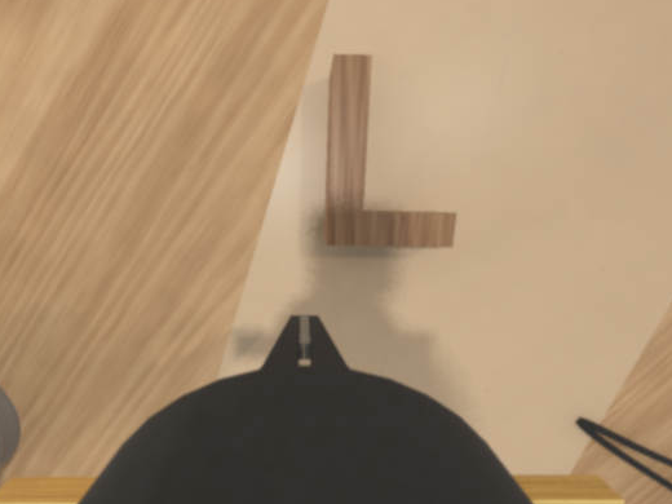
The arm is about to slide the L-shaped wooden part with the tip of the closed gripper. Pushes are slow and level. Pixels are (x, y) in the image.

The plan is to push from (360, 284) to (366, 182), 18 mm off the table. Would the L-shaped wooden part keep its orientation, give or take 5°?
Yes.
